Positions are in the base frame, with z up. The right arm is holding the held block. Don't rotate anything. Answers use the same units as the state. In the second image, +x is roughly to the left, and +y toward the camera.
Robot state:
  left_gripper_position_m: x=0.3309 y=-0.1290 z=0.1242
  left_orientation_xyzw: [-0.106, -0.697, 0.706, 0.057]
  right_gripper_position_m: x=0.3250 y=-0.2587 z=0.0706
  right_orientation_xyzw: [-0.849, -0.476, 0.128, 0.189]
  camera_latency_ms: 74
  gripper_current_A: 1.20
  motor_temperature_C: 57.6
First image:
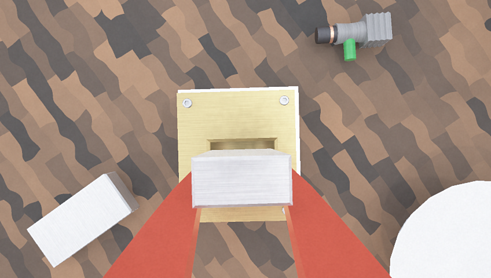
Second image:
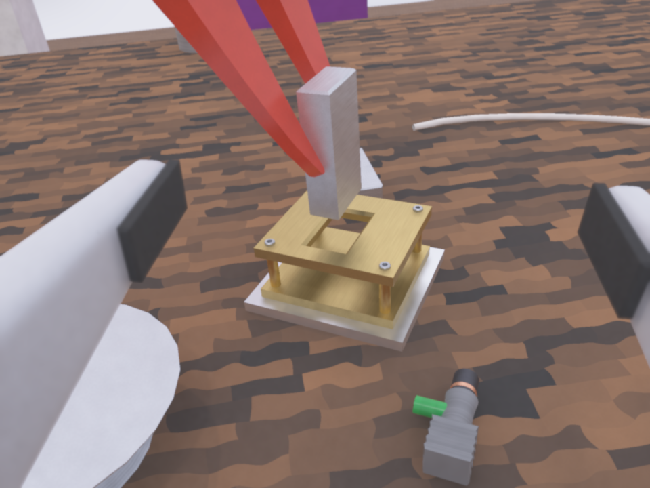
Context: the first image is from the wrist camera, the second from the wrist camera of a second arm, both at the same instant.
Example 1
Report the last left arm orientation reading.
[-0.106, -0.697, 0.706, 0.057]
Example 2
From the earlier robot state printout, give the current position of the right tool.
x=0.3250 y=-0.2587 z=0.0706
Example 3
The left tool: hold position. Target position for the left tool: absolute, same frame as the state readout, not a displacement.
x=0.3309 y=-0.1290 z=0.1242
